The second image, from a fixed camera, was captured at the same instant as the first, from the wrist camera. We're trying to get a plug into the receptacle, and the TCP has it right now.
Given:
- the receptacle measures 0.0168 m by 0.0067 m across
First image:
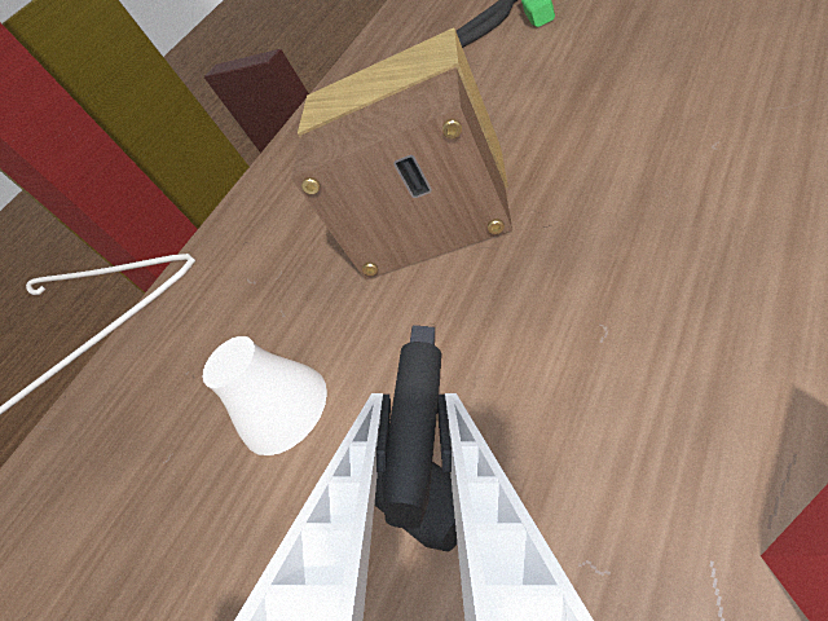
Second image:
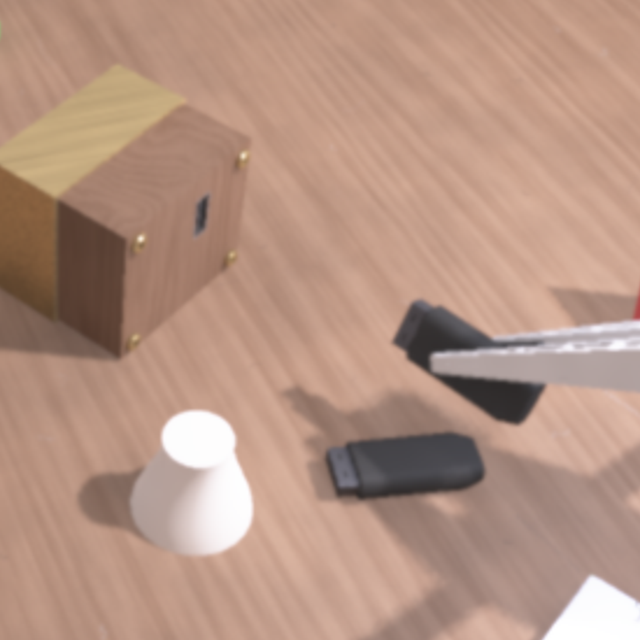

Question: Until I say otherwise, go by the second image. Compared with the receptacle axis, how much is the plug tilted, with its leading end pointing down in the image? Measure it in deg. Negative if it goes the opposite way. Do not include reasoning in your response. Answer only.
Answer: -5
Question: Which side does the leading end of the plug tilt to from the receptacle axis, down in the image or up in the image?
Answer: Up
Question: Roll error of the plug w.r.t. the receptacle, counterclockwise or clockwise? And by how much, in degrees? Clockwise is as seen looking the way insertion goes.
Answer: 25° clockwise
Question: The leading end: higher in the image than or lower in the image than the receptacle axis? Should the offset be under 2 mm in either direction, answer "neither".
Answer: Higher
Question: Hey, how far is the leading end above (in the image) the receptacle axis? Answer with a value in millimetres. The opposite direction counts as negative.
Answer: 2.5
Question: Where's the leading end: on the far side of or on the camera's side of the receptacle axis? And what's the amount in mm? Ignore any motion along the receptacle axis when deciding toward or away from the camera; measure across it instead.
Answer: 2.2 mm to the far side
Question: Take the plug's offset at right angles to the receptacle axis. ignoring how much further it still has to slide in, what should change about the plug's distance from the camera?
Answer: make it closer
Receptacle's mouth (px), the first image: (413, 177)
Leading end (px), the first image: (423, 343)
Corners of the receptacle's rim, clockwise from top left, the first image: (395, 162), (411, 156), (430, 190), (414, 196)
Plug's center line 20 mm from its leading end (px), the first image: (416, 406)
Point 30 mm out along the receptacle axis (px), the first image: (413, 229)
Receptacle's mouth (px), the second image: (201, 215)
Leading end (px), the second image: (406, 320)
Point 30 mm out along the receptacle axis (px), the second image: (271, 254)
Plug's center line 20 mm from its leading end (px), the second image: (456, 354)
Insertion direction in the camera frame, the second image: [-0.73, -0.49, 0.47]
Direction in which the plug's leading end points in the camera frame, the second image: [-0.65, -0.55, 0.53]
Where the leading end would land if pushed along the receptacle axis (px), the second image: (207, 210)
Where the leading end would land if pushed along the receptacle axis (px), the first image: (421, 173)
